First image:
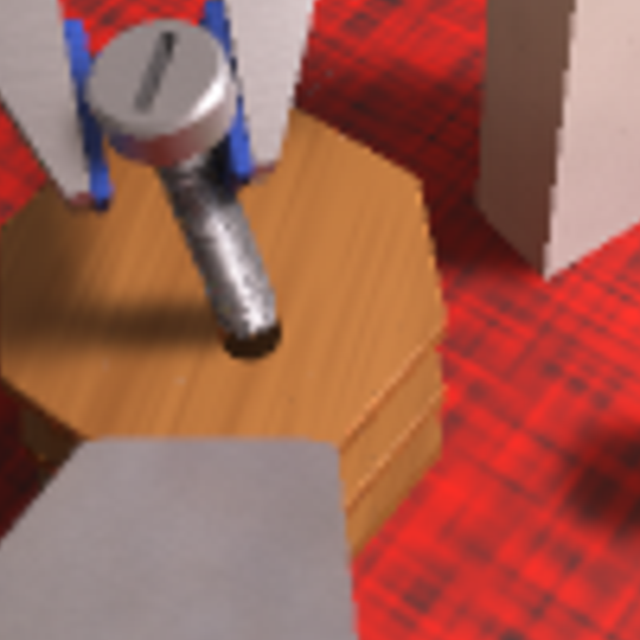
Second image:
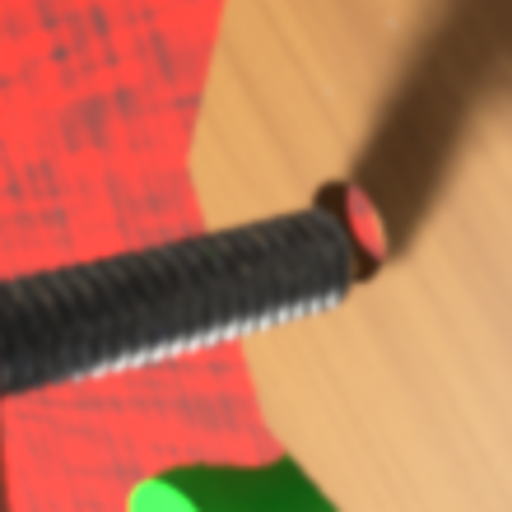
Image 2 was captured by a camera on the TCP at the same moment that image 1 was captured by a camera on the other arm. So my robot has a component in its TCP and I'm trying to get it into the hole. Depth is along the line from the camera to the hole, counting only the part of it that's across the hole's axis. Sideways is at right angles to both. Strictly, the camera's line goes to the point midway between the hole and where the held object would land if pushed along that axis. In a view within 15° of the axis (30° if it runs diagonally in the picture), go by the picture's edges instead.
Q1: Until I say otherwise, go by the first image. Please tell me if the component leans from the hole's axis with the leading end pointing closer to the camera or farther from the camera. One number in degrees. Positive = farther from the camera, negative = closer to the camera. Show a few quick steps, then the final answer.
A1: If it were straight, the component would be seen about 34° from end-on
It's seen about 31° from end-on
Its rear end leans 34 - 31 = 3° closer to the camera, so its leading end points farther from the camera
Final answer: 3
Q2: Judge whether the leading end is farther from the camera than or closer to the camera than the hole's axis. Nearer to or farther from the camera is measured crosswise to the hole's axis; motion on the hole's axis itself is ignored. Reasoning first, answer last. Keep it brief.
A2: The first image: leading end at (247, 310), hole at (250, 333)
The second image: leading end at (322, 257), hole at (346, 231)
Let g be the gap along the axis, d the offset away from the first image's camera, and s the offset to the right in the first image
s ≈ 0.0 mm
In the first image it looks 3.0 mm out along the axis: 0.55 g + 0.84 d = 3.0
In the second image it looks 2.4 mm out along the axis: 0.81 g - 0.33 d + 0.49 s = 2.4
Solving: g = 3.5 mm, d = 1.3 mm
Final answer: farther
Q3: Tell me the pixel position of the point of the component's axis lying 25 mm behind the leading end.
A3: (206, 206)
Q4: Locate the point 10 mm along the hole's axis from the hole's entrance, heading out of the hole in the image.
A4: (244, 290)
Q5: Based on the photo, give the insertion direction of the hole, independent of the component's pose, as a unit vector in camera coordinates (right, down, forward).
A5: [0.01, 0.61, 0.79]
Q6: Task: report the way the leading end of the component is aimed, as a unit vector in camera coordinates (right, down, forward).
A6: [0.12, 0.54, 0.83]
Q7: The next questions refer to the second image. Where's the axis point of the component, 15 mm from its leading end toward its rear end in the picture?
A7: (156, 301)
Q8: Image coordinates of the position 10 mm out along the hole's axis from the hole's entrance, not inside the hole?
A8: (243, 276)
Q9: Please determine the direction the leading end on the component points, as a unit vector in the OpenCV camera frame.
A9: [0.86, -0.08, 0.51]
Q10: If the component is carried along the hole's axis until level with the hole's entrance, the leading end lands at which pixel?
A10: (357, 242)
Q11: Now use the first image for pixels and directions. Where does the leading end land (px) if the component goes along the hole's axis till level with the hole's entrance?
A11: (249, 325)
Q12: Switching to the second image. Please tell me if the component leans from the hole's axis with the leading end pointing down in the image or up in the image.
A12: down
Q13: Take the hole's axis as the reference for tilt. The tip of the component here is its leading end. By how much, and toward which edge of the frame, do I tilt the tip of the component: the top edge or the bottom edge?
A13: 7° toward the top edge
